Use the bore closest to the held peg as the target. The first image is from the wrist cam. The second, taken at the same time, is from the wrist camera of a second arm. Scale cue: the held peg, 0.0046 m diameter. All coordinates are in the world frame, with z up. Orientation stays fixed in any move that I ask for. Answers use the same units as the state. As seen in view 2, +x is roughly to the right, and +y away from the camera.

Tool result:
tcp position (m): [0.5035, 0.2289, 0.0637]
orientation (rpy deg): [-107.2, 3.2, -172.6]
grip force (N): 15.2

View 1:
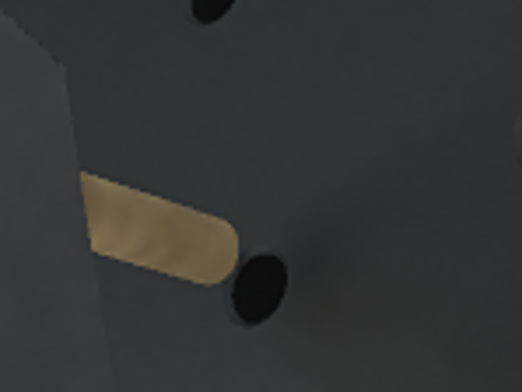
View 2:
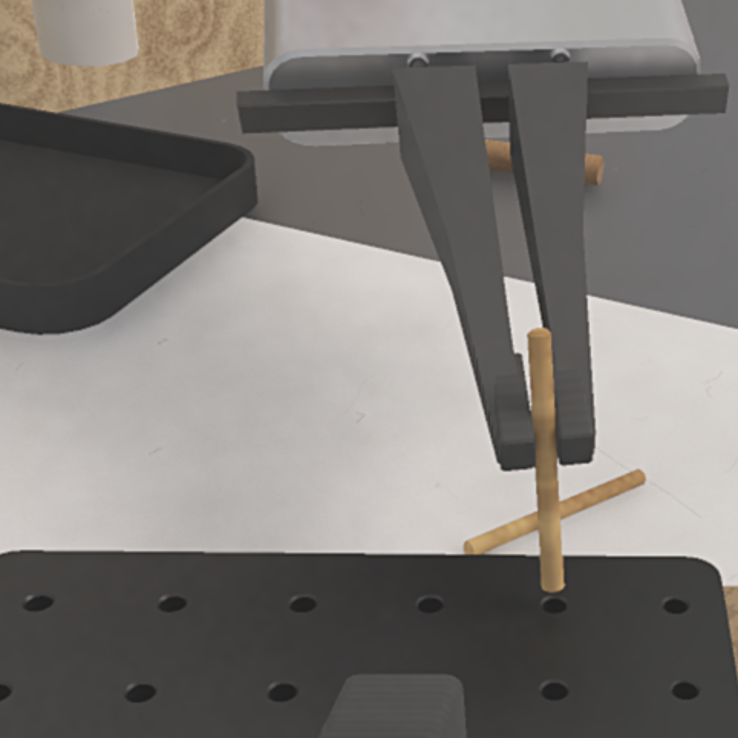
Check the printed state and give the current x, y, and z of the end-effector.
[0.5035, 0.2289, 0.0637]
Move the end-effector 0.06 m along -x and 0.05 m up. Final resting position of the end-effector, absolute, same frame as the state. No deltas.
[0.4435, 0.2289, 0.1137]
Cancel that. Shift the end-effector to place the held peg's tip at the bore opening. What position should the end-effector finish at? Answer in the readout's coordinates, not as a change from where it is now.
[0.5040, 0.2296, 0.0591]
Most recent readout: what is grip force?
15.2 N
